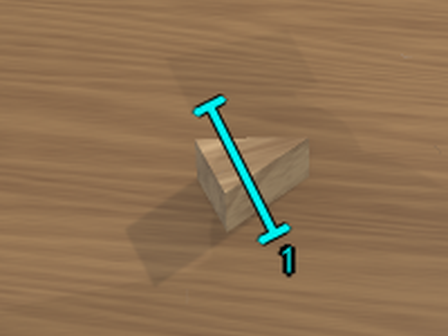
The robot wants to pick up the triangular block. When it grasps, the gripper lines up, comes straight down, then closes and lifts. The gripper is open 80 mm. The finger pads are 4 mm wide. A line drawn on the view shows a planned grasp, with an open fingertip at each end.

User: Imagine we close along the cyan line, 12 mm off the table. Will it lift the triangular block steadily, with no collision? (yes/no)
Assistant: yes
